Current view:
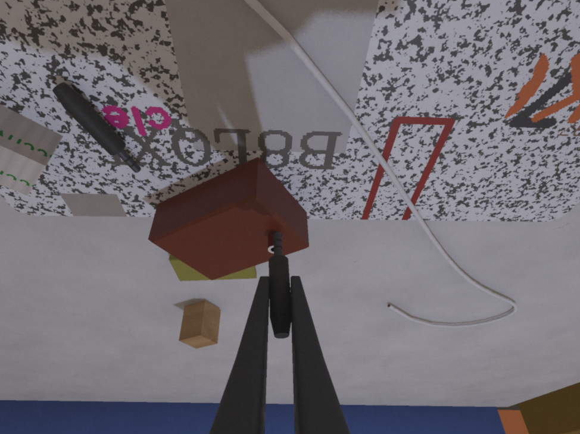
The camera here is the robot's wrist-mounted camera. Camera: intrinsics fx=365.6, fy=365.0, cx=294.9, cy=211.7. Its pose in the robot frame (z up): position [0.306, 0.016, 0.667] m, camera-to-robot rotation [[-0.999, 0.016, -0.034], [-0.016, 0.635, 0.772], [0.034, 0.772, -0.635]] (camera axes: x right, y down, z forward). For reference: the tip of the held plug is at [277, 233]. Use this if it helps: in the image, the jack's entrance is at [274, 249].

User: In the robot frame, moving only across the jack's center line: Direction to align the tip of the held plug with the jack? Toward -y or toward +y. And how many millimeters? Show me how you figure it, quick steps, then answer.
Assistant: Move to the right ≈ -1.1 mm, along [-1.00, 0.02, 0.00]
Move away from the viewer ≈ 14.4 mm, along [0.02, 1.00, 0.00]
y: -1.1 × 0.02 + 14.4 × 1.0 = 14.4 mm
So: +y, 14.4 mm
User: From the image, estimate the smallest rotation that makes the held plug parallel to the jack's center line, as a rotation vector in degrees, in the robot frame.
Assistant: [-1, 2, 0]
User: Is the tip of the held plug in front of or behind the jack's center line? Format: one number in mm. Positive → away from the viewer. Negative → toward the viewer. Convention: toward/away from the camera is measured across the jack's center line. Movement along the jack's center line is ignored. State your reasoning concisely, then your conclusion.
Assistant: Tip at [277, 233], jack at [274, 249]
Gap along the axis ≈ 1.0 mm
Pushed straight in, it lands at [277, 231]
Its miss has a component of 18.3 px toward the viewer
Scale that way ≈ 1.27 px/mm
Offset = 18.3 / 1.27 = 14.4 mm
So: -14.4
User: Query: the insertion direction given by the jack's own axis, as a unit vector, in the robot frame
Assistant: [0.00, 0.00, -1.00]
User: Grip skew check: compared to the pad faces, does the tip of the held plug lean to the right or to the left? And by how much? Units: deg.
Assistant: left, 2 degrees
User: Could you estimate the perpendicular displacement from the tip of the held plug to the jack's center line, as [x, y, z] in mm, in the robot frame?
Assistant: [1.4, 14.4, 0.0]
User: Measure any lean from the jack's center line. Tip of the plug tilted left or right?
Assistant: Left
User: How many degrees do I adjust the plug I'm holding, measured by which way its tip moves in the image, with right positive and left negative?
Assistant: 2°
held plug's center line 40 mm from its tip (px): [281, 320]
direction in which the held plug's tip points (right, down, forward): [-0.07, -0.76, 0.64]
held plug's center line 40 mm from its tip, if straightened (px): [277, 321]
